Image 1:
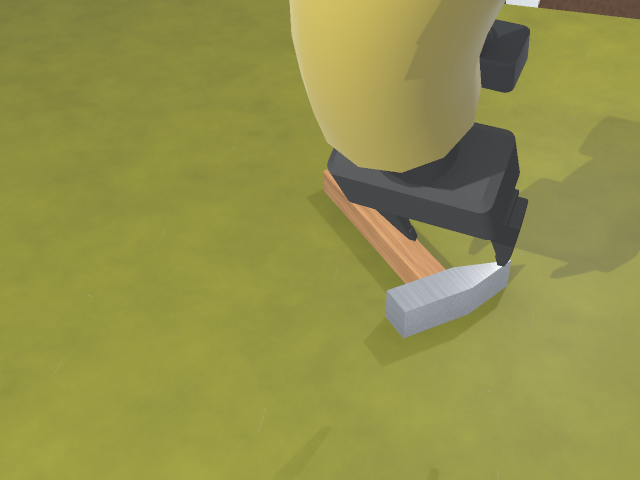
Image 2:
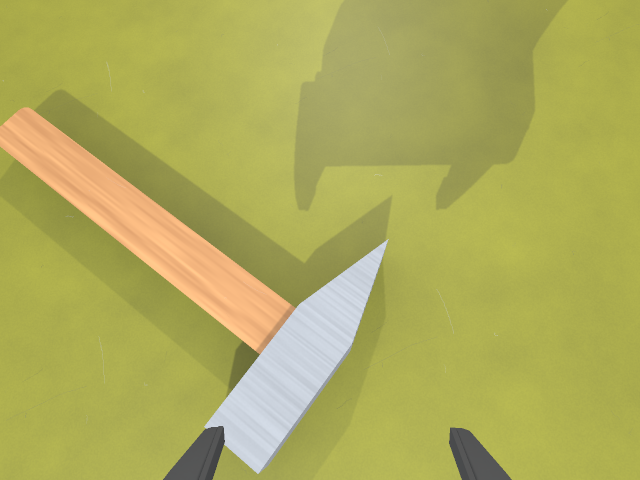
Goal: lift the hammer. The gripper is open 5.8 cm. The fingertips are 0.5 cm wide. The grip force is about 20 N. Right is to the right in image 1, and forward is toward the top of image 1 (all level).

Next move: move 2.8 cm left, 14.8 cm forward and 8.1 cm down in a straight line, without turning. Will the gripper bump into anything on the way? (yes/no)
yes
